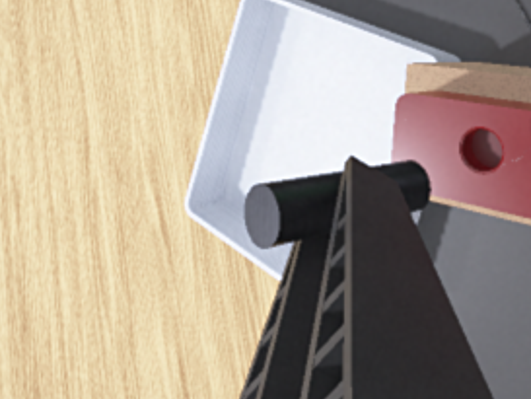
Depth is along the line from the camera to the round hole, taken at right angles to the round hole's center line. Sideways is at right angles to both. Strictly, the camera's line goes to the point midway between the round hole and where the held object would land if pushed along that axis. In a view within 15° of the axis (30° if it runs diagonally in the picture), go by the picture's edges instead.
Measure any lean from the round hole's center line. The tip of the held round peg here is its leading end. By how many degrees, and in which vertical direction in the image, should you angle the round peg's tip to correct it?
6.9° up
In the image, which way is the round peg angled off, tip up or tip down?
Tip down
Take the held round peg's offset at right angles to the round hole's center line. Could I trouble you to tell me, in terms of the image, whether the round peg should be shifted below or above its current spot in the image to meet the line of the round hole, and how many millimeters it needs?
Above, 2 mm
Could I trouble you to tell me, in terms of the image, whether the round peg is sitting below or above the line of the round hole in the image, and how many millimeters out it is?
Below, 2 mm
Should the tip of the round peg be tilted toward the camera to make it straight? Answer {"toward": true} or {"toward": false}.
{"toward": false}
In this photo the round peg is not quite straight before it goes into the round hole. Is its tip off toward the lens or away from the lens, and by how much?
Toward the lens, 14.0°
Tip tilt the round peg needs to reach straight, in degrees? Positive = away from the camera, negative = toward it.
+14.0°
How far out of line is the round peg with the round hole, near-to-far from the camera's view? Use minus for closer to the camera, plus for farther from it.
+6 mm
